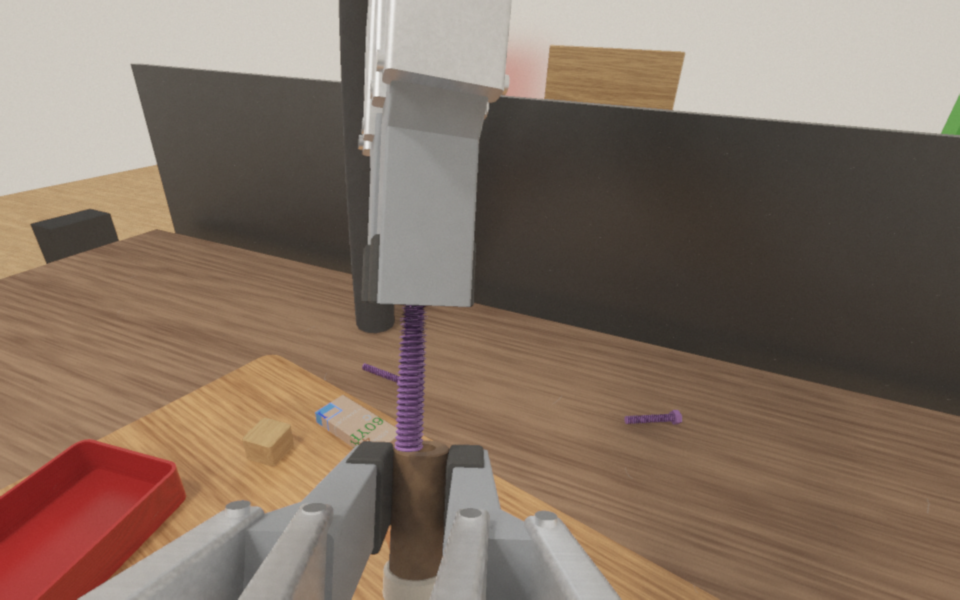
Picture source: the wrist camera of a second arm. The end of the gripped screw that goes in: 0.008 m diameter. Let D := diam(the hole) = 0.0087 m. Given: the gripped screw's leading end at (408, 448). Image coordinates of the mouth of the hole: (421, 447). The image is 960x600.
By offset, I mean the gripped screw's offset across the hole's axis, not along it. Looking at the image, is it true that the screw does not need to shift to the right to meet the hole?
No
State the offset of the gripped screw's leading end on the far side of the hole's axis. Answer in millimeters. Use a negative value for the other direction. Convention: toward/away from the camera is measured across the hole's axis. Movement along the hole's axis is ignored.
-12.4
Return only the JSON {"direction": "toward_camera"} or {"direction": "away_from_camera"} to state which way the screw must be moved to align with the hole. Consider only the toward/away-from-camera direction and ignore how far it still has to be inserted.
{"direction": "away_from_camera"}
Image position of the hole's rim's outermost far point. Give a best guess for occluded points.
(421, 443)
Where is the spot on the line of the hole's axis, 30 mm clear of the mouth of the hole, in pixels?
(425, 350)
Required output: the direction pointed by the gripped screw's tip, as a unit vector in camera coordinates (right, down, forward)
[-0.04, 1.00, -0.02]
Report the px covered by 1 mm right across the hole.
3.3
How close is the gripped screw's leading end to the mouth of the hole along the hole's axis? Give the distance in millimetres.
3.5 mm
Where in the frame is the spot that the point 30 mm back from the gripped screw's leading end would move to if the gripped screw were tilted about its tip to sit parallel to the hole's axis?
(413, 341)
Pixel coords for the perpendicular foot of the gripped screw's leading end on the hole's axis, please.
(422, 436)
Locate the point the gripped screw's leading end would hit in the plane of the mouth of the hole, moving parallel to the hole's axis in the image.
(408, 460)
